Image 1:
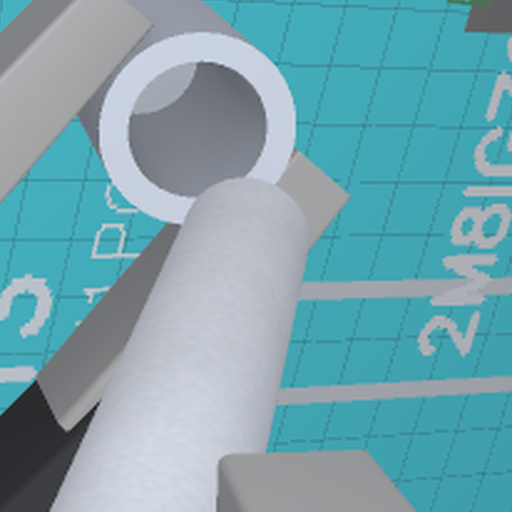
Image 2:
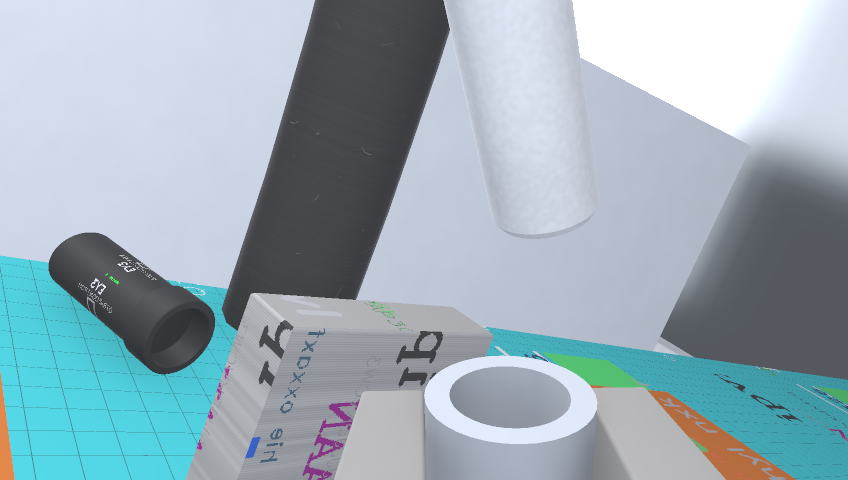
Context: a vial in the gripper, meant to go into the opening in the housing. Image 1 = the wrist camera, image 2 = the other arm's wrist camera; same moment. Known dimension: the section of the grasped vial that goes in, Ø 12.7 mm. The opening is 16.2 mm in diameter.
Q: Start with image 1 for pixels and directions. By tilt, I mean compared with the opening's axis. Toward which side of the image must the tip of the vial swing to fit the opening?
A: Left
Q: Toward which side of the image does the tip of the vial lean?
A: Right
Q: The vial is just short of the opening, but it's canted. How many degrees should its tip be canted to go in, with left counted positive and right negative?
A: +17°
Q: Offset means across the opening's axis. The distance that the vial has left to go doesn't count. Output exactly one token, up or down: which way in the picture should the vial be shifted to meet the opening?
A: up
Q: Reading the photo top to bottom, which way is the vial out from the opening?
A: Toward the bottom
